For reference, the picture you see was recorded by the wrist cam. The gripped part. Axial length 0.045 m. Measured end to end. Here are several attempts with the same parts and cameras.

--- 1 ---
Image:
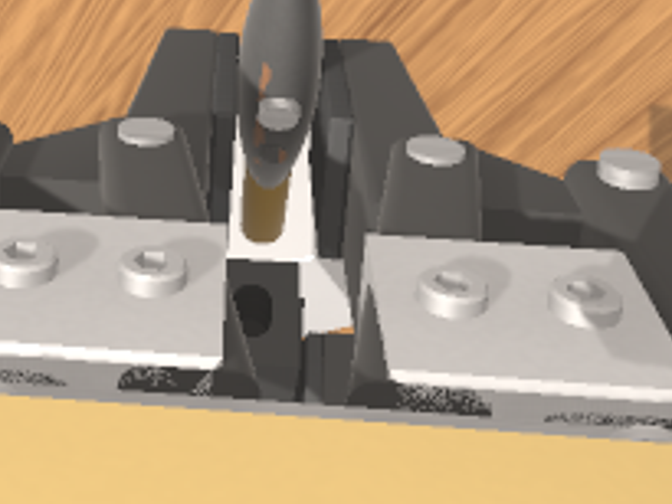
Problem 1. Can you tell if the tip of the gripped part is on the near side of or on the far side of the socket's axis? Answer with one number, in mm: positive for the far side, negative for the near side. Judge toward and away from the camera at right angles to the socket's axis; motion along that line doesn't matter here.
0.0
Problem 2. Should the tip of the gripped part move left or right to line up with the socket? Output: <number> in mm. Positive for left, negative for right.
0.0
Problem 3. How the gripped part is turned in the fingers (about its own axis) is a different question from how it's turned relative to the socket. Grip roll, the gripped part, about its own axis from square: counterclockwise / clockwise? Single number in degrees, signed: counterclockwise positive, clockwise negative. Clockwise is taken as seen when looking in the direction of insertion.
0
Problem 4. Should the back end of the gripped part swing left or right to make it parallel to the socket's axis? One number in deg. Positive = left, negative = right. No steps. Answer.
0
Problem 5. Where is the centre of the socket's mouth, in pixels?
(251, 310)
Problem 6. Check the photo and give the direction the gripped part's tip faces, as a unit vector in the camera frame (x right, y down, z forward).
[-0.01, 0.66, 0.75]

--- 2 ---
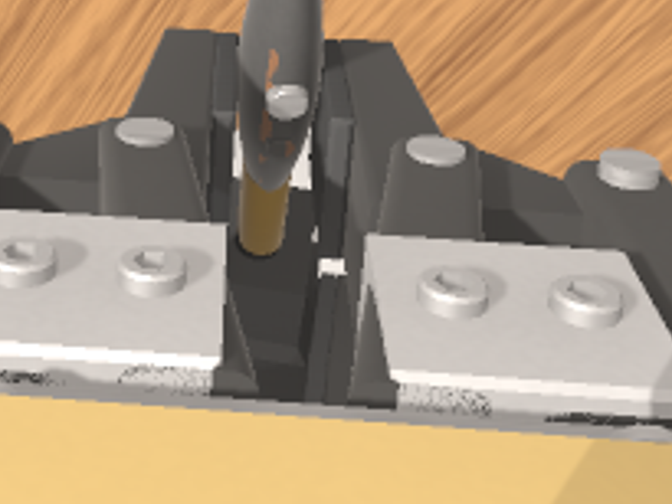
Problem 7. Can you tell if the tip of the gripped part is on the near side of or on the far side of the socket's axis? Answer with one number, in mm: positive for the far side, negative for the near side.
0.0
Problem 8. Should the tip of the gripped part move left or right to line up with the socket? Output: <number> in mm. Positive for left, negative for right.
0.0
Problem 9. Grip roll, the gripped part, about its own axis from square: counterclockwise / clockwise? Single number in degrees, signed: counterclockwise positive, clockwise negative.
6
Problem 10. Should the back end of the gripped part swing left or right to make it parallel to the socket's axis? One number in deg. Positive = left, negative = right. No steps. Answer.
0
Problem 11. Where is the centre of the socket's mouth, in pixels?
(259, 232)
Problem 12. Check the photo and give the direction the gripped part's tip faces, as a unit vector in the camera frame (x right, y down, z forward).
[-0.03, 0.72, 0.69]

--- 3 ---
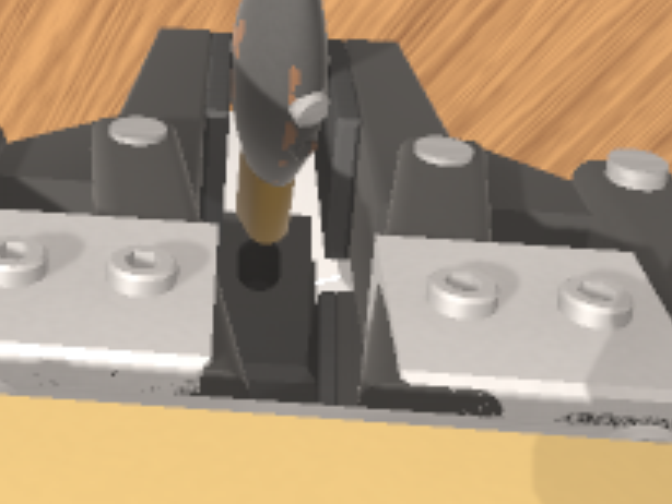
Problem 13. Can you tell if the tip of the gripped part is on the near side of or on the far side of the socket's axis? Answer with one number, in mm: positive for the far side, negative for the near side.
0.1
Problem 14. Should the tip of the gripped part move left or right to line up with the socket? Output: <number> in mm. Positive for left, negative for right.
0.1
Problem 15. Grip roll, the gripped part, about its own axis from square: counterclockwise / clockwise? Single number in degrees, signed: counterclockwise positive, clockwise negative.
29
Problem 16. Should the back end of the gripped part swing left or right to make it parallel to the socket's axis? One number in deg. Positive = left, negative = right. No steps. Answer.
2
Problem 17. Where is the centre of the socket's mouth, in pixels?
(258, 263)
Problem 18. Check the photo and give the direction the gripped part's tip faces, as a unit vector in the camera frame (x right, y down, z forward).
[-0.01, 0.66, 0.75]

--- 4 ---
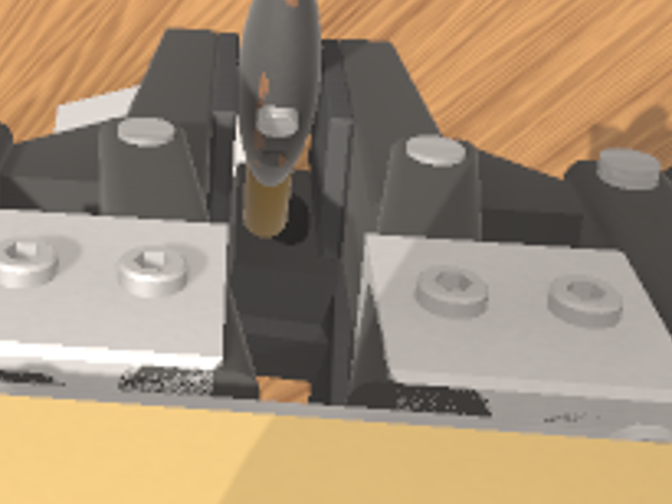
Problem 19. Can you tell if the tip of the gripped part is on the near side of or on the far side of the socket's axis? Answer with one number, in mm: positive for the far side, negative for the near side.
-2.2
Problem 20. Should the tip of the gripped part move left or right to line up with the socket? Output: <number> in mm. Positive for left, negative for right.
-2.8
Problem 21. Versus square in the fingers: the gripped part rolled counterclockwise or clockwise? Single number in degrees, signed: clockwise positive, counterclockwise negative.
0
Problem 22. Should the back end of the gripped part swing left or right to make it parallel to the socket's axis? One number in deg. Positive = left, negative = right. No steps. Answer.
-6
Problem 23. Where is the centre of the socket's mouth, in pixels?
(287, 218)
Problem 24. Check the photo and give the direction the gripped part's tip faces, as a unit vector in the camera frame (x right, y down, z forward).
[0.00, 0.62, 0.79]

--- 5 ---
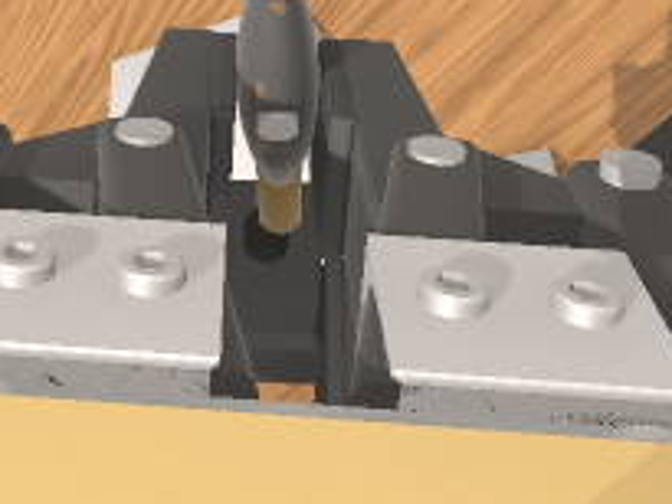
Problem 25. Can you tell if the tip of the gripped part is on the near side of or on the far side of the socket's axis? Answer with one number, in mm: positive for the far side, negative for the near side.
1.7
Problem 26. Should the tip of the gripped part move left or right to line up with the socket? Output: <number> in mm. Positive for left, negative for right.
1.3
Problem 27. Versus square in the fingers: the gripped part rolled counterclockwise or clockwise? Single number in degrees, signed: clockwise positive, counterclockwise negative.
-2
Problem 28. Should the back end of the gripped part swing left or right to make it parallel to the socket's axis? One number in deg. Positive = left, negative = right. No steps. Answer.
-4
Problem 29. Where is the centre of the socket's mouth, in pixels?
(265, 234)
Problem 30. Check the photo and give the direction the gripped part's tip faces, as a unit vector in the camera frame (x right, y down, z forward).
[0.07, 0.59, 0.80]

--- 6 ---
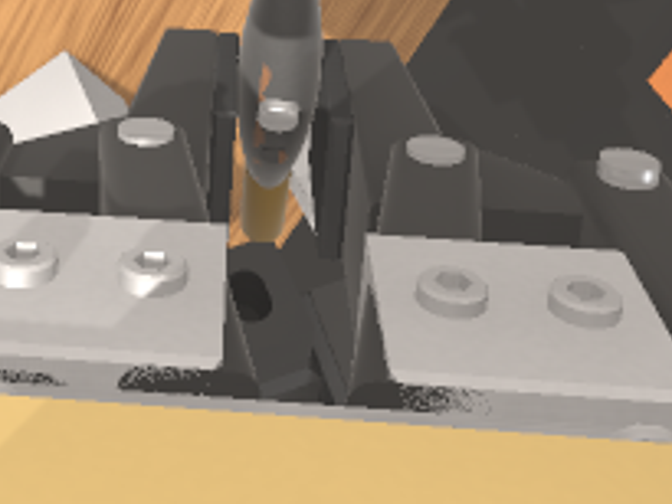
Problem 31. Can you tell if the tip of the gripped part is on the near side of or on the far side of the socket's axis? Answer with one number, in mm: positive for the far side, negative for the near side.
-1.1
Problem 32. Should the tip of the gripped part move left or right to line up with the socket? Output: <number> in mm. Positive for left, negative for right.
0.6
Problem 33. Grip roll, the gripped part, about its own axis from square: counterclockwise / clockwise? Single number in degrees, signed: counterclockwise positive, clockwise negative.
0
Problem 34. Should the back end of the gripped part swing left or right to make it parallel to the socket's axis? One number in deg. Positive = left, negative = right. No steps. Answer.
0
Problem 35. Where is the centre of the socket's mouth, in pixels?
(248, 295)
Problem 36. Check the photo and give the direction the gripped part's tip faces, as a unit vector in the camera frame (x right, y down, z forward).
[-0.01, 0.65, 0.76]

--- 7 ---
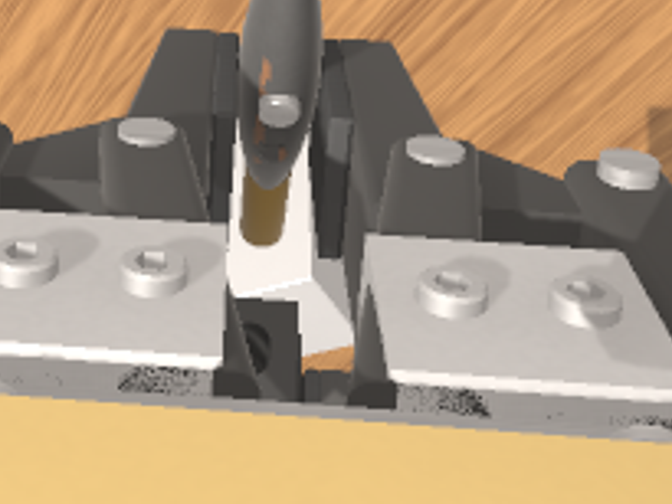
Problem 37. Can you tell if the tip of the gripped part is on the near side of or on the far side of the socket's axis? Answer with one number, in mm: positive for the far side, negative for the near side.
2.1
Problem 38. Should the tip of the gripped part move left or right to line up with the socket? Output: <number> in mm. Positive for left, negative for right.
-0.3
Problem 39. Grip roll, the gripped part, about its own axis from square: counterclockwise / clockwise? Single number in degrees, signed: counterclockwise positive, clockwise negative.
0
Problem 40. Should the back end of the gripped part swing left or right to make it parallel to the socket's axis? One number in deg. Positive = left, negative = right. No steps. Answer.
0
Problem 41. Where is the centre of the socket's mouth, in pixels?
(249, 348)
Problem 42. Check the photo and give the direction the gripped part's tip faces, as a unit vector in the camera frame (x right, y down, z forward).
[-0.02, 0.68, 0.74]

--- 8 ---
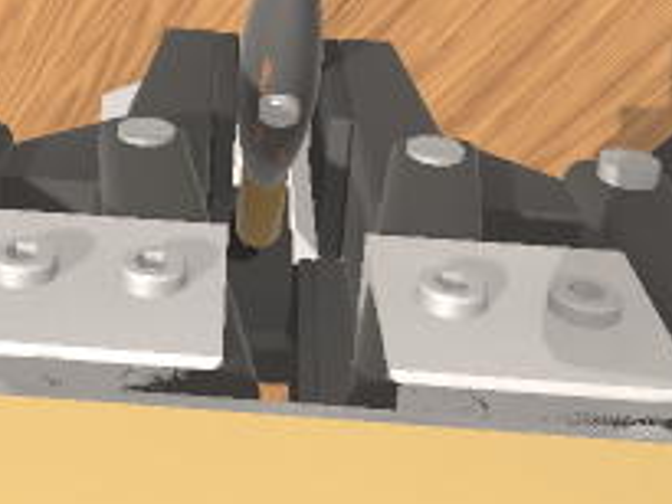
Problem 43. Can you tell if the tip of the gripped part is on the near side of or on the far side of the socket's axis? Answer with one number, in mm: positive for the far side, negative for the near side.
-4.0
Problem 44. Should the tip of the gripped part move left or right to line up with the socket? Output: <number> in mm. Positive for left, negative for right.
2.0
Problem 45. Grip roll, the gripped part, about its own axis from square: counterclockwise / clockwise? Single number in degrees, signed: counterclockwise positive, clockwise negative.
0
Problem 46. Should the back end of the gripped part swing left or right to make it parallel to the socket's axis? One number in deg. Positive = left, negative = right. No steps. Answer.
1
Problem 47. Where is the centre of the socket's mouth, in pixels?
(240, 234)
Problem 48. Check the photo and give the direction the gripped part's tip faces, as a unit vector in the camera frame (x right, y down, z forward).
[-0.03, 0.68, 0.74]
